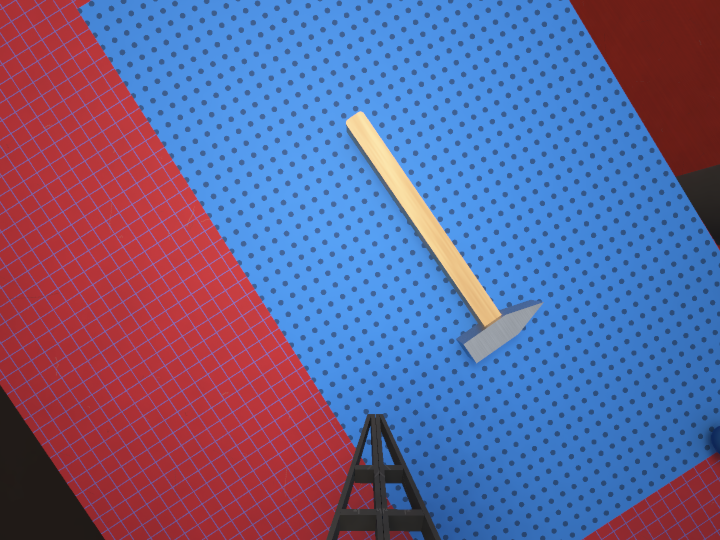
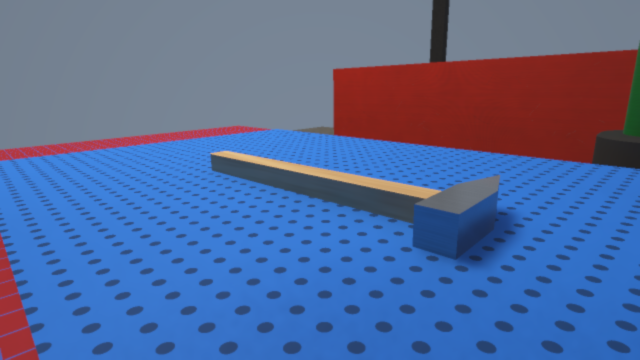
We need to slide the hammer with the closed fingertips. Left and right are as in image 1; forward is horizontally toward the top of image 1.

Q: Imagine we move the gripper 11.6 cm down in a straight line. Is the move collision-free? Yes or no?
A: Yes
